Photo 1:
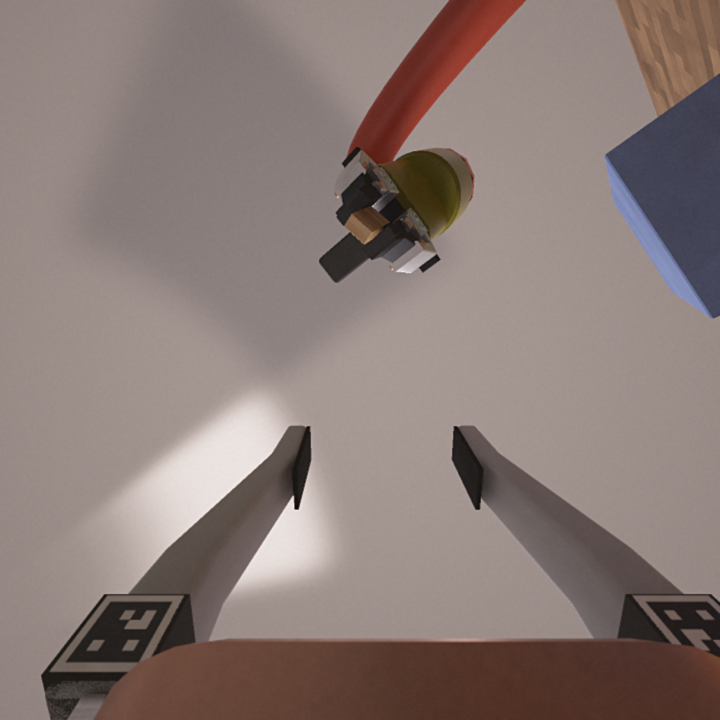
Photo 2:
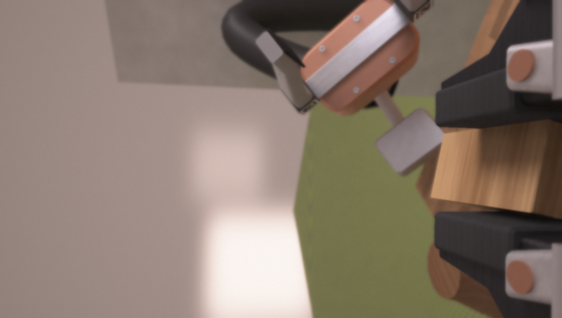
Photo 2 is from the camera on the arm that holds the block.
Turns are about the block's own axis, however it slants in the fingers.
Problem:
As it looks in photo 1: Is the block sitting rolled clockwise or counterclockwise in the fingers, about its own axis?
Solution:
counterclockwise
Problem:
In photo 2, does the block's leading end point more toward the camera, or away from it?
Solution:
away
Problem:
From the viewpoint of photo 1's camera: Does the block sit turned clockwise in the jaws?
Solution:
no
